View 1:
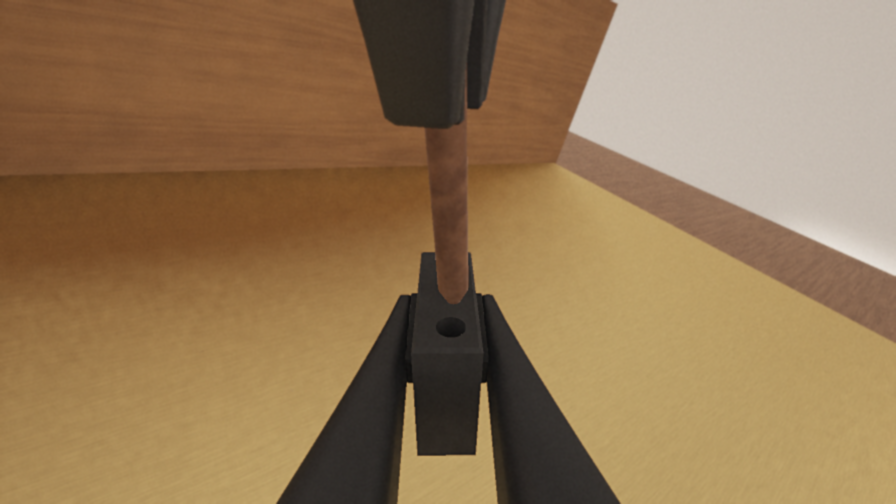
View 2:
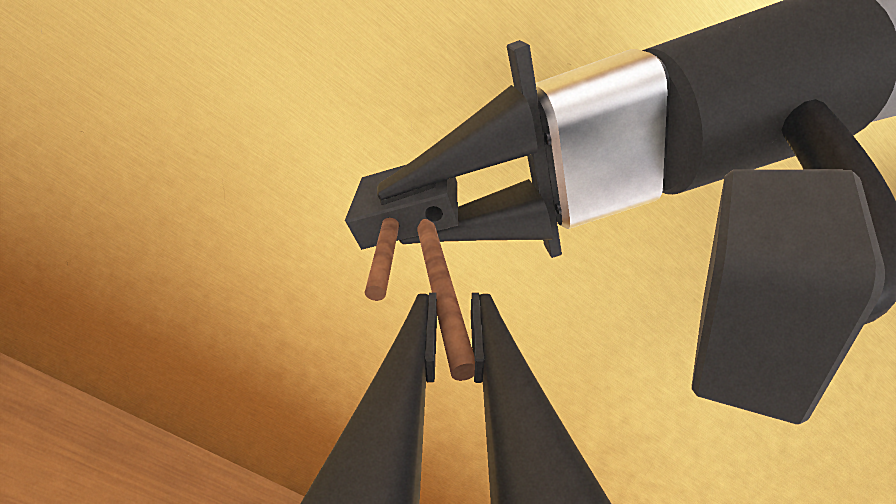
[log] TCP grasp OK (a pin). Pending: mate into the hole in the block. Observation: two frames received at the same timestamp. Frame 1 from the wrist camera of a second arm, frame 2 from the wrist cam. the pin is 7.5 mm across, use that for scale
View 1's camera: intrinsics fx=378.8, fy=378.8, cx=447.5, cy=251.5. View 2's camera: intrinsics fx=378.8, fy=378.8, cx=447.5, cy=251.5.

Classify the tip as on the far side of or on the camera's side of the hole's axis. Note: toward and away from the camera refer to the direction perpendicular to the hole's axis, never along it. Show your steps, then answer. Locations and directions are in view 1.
View 1: tip at (453, 298), hole at (450, 327)
View 2: tip at (424, 222), hole at (433, 213)
Let g be the gap along the axis, d the offset away from view 1's camera, and s the offset to the right in view 1
s ≈ 0.6 mm
In view 1 it looks 7.1 mm out along the axis: 0.75 g + 0.66 d = 7.1
In view 2 it looks -3.5 mm across the axis (right is positive): -0.94 d - 0.34 s = -3.5
Solving: g = 6.4 mm, d = 3.5 mm
Answer: far side

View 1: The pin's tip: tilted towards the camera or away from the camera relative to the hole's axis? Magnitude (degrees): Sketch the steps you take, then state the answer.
If it were straight, the pin would be seen about 53° from end-on
It's seen about 42° from end-on
Its tail end leans 53 - 42 = 11° towards the camera, so its tip points away from the camera
Answer: away, 11 degrees

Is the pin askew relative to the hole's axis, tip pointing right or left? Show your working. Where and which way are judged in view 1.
Tip at (453, 298)
30 mm back along its center line: (449, 200)
If it were straight, that would be at (455, 187)
The difference has a component of 6.3 px left
At about 4.78 px/mm, that's 6.3 / 4.78 = 1.3 mm
Its tail end leans asin(1.3 / 30) = 2° that way, so its tip points right
Answer: right
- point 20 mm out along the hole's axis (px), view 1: (451, 260)
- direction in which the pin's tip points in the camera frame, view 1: [0.04, 0.75, 0.66]
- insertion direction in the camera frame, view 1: [-0.01, 0.86, 0.50]
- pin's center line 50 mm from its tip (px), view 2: (447, 307)
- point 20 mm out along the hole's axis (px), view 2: (431, 241)
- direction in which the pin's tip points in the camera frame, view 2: [-0.19, -0.60, 0.78]
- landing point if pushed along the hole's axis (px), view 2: (425, 214)
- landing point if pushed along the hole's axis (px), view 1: (453, 318)

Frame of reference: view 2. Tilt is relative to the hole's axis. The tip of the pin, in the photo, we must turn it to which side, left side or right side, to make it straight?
right

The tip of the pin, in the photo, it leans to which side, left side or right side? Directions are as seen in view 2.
left
